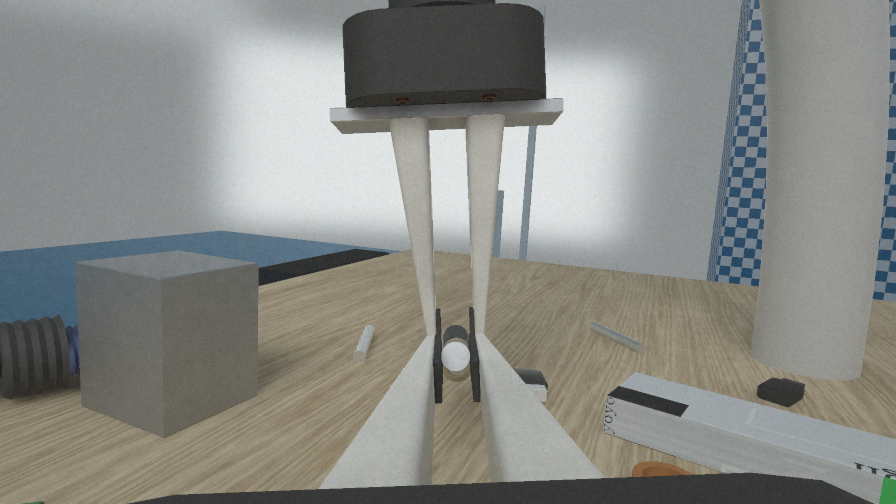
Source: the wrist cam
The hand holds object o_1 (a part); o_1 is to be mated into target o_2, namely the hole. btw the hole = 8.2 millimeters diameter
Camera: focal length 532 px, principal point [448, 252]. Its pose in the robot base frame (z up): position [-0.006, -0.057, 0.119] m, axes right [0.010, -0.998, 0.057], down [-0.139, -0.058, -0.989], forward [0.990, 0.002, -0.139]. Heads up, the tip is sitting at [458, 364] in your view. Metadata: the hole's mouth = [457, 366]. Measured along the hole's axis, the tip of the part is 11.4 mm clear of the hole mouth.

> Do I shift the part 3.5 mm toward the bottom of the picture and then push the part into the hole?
No. Tilt the part's back end 17° toward the bottom of the picture, pivoting on its tip. Then make that move, and push it straight in.
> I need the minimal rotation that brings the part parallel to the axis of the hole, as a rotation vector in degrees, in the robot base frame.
[0, -17, 2]
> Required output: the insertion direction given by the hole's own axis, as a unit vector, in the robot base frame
[1.00, 0.00, -0.10]
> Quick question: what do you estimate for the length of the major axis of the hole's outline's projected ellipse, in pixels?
20
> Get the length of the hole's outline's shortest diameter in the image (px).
20
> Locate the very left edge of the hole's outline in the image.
[446, 366]
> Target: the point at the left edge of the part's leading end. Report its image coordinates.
[447, 364]
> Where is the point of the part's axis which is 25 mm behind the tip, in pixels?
[457, 361]
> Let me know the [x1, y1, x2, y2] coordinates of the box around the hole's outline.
[446, 356, 467, 376]
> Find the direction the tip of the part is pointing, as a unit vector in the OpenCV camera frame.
[0.03, 0.25, 0.97]
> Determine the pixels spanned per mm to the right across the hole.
2.5
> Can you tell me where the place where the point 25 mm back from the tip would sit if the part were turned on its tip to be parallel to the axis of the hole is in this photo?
[459, 384]
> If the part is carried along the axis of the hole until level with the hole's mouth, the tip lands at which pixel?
[457, 357]
